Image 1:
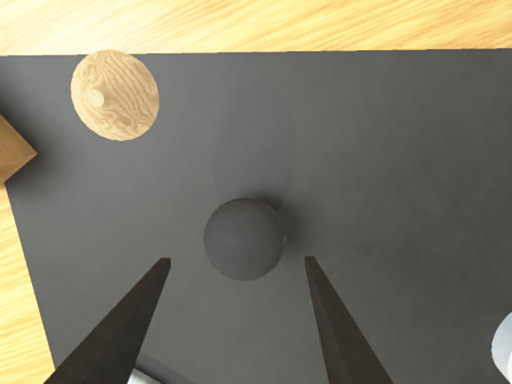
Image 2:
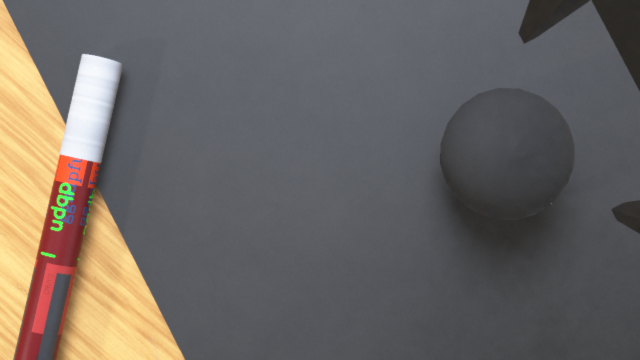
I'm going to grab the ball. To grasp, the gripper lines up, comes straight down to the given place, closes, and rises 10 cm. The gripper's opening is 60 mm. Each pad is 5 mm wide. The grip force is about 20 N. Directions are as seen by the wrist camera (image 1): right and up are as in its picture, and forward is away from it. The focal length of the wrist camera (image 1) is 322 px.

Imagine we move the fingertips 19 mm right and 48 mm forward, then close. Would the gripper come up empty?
Yes.

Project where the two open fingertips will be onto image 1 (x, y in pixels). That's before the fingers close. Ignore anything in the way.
(224, 244) and (324, 243)
